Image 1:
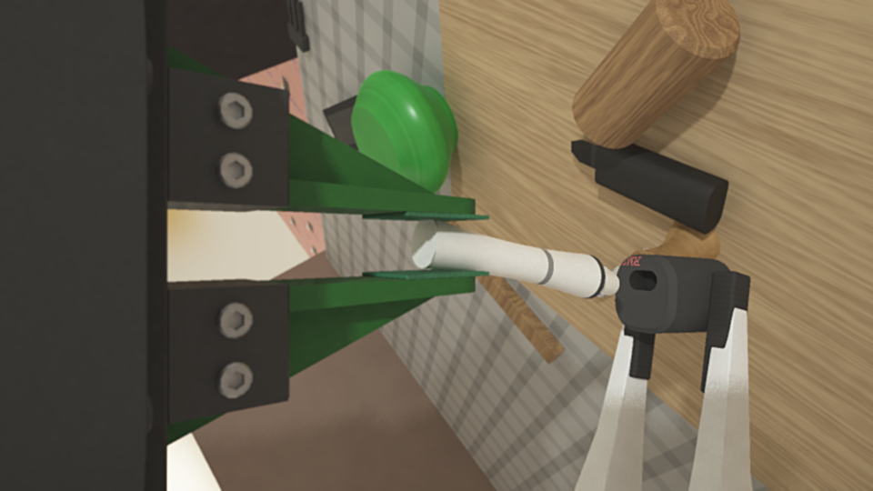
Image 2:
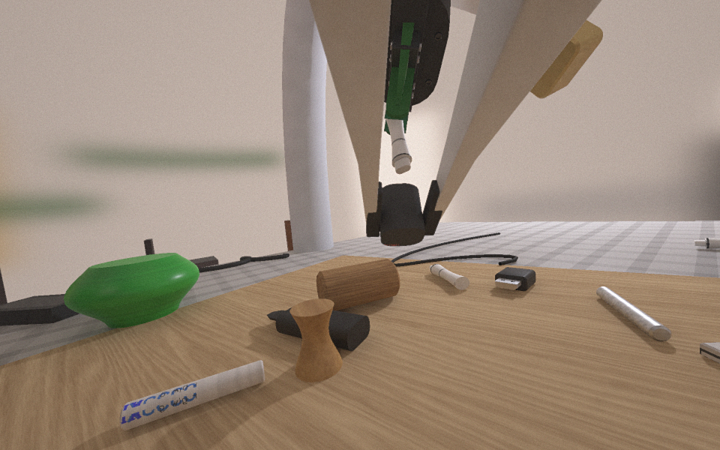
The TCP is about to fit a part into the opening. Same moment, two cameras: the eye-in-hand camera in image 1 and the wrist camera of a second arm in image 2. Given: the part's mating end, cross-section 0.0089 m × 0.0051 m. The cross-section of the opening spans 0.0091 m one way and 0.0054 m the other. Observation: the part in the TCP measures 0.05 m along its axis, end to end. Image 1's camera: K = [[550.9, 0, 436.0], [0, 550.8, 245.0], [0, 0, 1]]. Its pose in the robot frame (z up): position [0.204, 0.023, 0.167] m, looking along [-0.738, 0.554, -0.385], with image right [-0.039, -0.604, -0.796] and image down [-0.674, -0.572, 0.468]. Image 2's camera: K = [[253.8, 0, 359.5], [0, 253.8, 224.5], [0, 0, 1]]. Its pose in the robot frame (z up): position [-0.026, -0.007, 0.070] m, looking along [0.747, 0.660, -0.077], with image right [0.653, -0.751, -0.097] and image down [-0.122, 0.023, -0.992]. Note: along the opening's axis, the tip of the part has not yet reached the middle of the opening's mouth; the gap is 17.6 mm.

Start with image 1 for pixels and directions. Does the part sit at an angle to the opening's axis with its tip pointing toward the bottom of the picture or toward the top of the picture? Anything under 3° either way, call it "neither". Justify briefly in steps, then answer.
Tip at (607, 280)
50 mm back along its center line: (426, 242)
If it were straight, that would be at (422, 273)
The difference has a component of 31.4 px toward the top of the picture
At about 5.04 px/mm, that's 31.4 / 5.04 = 6.2 mm
Its rear end leans asin(6.2 / 50) = 7° that way, so its tip points toward the bottom of the picture
Answer: Down

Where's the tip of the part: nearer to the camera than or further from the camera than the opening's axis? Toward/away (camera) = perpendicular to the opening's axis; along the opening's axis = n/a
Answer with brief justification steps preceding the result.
Image 1: tip at (607, 280), opening at (642, 280)
Image 2: tip at (403, 169), opening at (398, 197)
Let g be the gap along the axis, d the offset away from image 1's camera, and s the offset downward in image 1
s ≈ 0.4 mm
In image 1 it looks 8.1 mm out along the axis: 0.65 g + 0.76 d = 8.1
In image 2 it looks 4.5 mm across the axis (right is positive): -0.99 d + 0.16 s = 4.5
Solving: g = 17.7 mm, d = -4.5 mm
Answer: Nearer

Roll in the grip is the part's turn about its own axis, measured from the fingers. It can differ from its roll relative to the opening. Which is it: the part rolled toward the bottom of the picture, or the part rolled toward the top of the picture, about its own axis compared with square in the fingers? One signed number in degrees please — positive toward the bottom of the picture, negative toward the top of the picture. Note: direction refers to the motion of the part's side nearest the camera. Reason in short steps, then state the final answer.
Across its tip, its midline runs from (602, 289) to (611, 272)
Square in the fingers, that would run from (605, 290) to (608, 270)
So it's rolled about 29° toward the bottom of the picture
Answer: +29

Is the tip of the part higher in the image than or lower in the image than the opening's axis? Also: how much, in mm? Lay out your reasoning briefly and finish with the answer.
Tip at (607, 280), opening at (642, 280)
Gap along the axis ≈ 17.6 mm
Pushed straight in, it lands at (656, 282)
Its miss has a component of 1.6 px toward the bottom of the picture
Scale that way ≈ 3.85 px/mm
Offset = 1.6 / 3.85 = 0.4 mm
Answer: Lower, 0.4 mm

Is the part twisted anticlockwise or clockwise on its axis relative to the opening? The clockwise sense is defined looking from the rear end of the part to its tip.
Clockwise

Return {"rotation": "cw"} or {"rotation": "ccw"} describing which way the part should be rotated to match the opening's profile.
{"rotation": "ccw"}
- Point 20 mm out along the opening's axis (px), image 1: (586, 278)
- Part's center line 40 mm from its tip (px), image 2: (395, 125)
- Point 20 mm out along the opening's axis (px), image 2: (394, 167)
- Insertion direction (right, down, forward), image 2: [0.03, 0.89, -0.45]
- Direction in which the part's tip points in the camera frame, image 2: [0.02, 0.83, -0.56]
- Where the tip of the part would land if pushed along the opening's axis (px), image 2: (406, 196)
